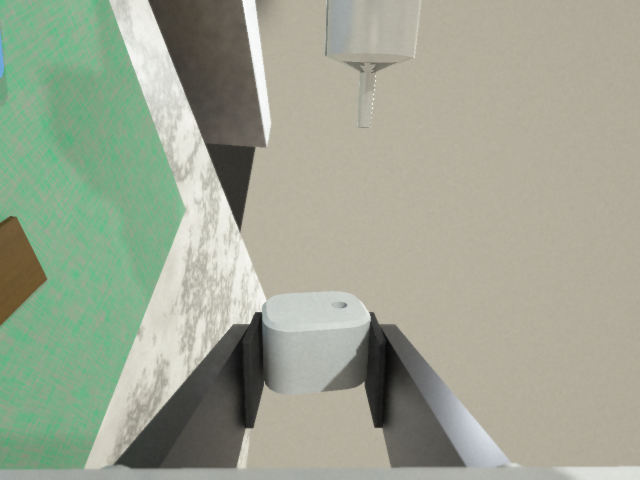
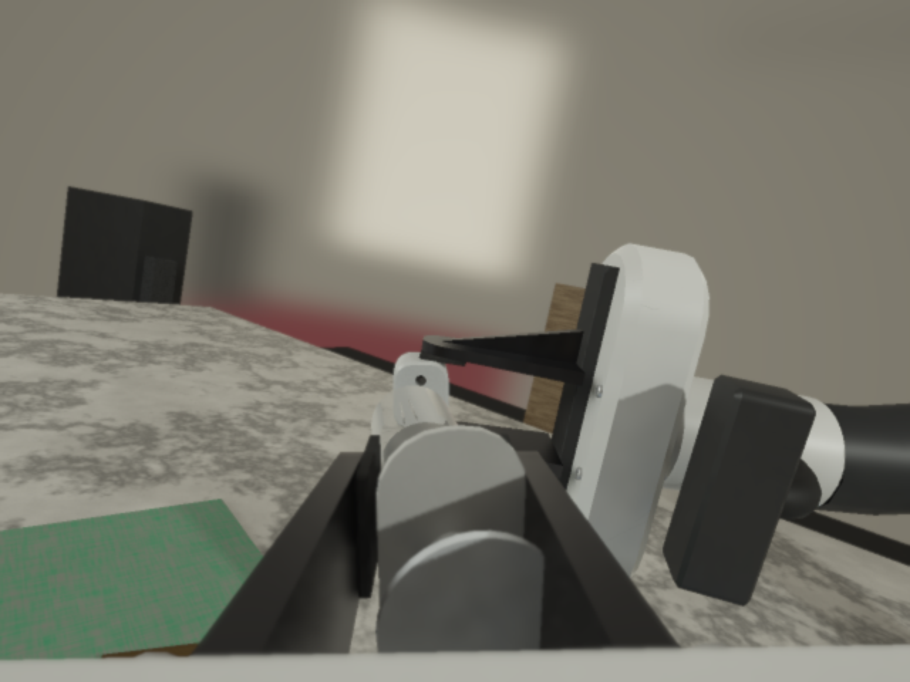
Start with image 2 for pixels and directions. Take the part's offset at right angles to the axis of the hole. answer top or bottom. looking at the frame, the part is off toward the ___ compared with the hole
top
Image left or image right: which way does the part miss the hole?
Image left
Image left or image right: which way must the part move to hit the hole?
Image right
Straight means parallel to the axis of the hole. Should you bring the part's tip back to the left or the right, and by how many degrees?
The right, 8°
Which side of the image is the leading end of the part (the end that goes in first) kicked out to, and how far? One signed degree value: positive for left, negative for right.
8°
